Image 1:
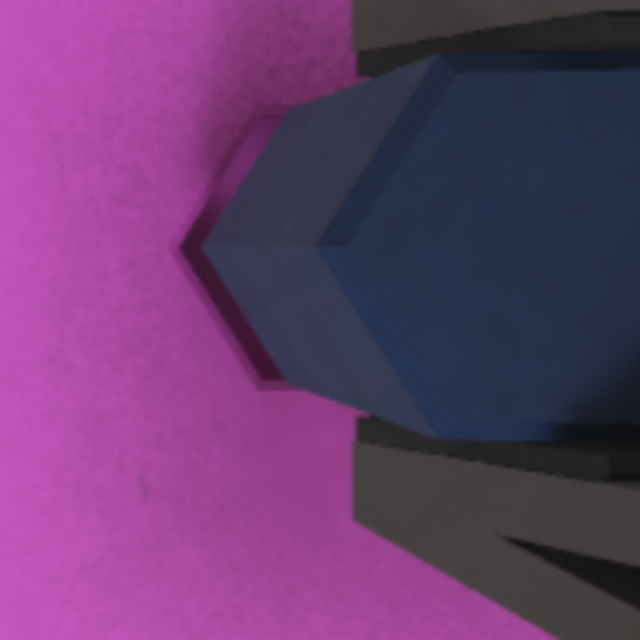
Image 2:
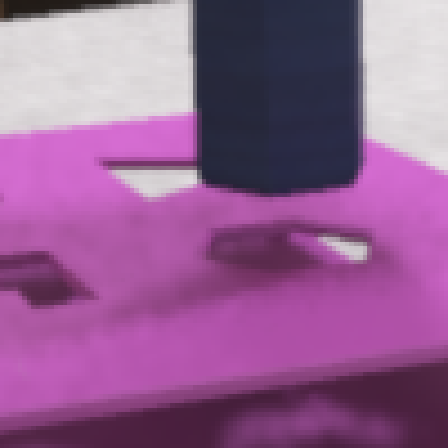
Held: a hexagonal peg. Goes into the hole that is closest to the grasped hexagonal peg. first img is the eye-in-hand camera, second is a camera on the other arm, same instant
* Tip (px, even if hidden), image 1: [374, 246]
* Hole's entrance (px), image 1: [348, 247]
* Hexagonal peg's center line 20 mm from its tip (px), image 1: [441, 246]
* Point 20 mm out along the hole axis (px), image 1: [408, 247]
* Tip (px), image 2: [282, 177]
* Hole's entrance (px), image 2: [286, 243]
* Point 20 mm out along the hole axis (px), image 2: [281, 81]
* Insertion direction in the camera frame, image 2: [0.05, 0.98, 0.19]
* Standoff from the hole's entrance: 8 mm
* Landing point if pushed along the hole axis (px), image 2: [285, 243]
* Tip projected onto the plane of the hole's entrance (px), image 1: [350, 246]
